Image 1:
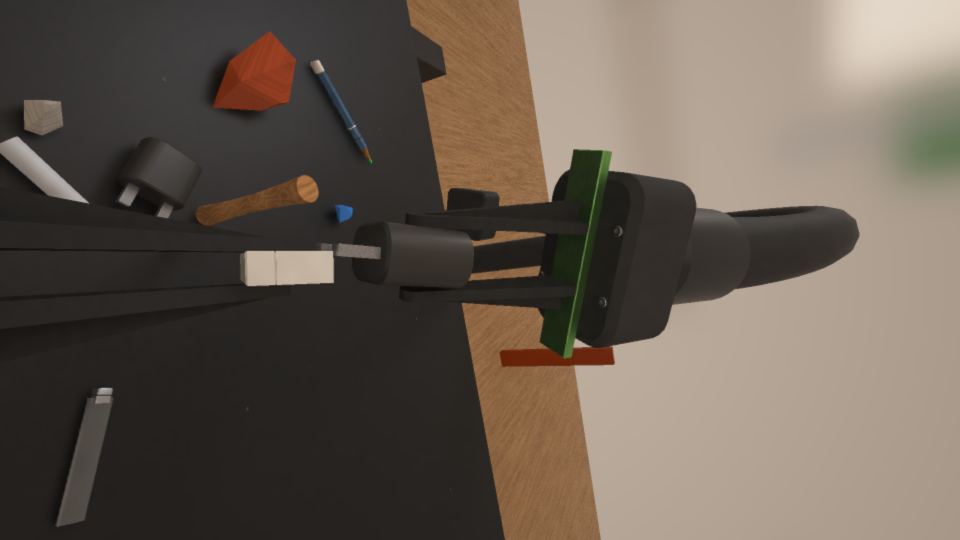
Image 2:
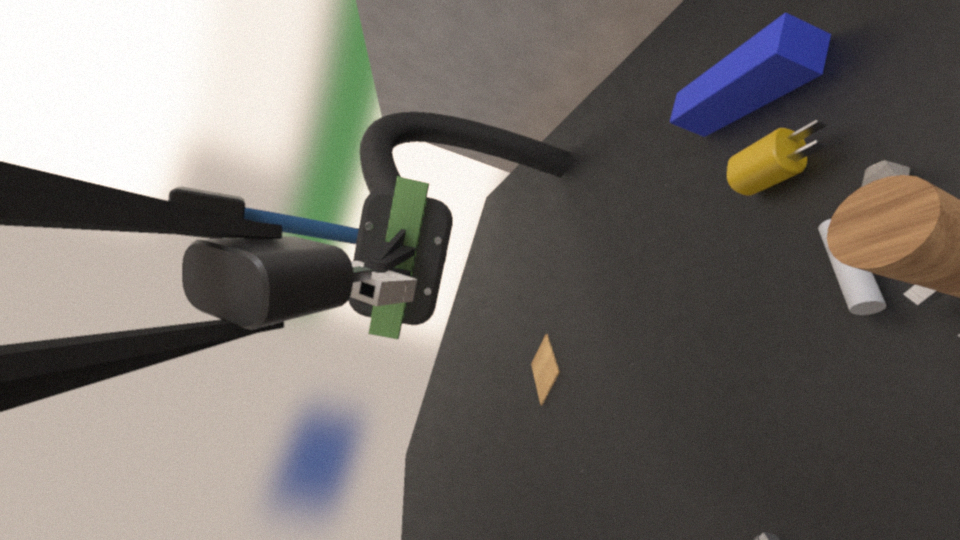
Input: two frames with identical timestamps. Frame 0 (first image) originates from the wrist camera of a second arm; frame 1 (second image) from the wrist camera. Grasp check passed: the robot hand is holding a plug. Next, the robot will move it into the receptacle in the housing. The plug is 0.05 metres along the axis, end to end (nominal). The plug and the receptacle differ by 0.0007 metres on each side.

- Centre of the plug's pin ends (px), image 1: [325, 248]
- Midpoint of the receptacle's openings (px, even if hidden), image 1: [322, 266]
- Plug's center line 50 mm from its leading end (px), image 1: [449, 259]
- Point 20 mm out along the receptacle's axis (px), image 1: [378, 265]
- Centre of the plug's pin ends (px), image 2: [344, 267]
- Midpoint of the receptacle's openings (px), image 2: [346, 282]
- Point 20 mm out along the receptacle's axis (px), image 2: [305, 285]
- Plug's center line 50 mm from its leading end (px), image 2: [220, 283]
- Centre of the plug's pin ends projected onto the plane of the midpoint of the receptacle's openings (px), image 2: [346, 267]
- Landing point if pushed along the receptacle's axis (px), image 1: [322, 248]
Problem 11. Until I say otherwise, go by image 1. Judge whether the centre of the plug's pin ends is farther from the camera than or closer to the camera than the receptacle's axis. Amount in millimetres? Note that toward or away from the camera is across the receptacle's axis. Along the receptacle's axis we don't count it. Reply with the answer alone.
Closer, 2 mm
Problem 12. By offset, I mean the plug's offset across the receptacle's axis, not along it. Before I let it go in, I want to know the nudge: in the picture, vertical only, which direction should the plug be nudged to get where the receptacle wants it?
Down
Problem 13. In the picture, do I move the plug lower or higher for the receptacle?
Move it lower in the picture.
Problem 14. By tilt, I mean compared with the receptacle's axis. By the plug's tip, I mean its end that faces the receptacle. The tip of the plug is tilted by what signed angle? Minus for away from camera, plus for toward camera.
+3°
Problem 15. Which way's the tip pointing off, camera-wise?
Toward the camera.
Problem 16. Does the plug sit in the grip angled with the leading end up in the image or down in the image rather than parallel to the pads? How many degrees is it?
Up, 5°
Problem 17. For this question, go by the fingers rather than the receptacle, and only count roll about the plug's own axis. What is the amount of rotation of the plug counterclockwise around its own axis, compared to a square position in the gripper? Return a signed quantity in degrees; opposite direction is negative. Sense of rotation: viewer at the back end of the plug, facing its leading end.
-12
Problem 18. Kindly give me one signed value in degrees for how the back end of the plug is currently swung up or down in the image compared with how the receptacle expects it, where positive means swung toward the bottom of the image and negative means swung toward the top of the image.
+5°
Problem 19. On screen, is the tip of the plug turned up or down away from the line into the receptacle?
up
